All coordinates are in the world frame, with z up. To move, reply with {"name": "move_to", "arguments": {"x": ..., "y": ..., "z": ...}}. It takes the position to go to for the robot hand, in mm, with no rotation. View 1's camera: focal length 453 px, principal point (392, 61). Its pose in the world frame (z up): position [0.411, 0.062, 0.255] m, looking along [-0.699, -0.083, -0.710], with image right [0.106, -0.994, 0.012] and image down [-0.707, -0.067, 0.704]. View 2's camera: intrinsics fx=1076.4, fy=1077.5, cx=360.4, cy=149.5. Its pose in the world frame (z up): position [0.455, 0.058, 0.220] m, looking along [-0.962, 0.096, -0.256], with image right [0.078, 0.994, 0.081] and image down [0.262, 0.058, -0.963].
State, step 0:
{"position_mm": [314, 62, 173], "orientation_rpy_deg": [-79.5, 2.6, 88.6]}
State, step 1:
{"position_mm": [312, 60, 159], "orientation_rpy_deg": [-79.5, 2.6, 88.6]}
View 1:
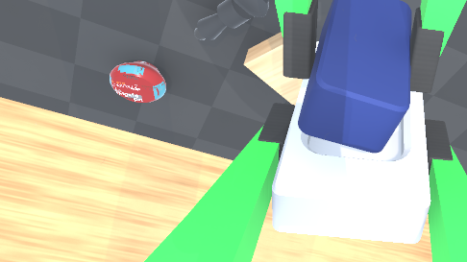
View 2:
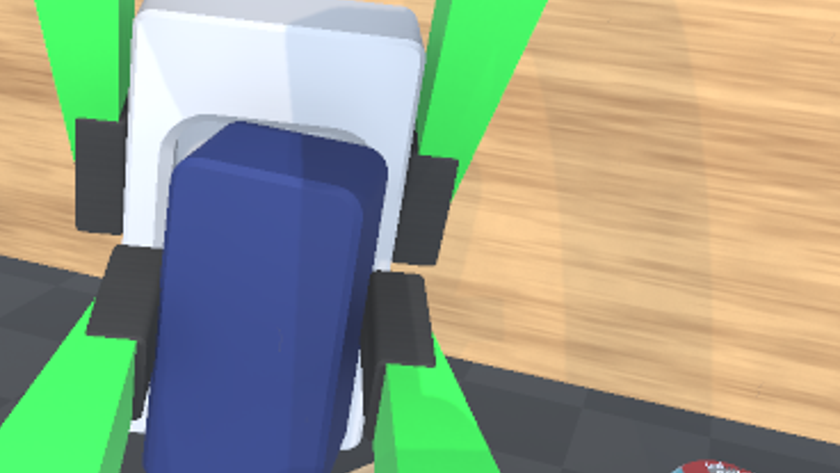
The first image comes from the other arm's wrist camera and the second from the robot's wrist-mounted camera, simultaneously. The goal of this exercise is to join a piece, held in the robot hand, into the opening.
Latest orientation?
[-79.5, 2.6, 88.6]

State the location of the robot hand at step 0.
[314, 62, 173]

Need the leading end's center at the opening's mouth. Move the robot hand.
{"name": "move_to", "arguments": {"x": 302, "y": 56, "z": 155}}
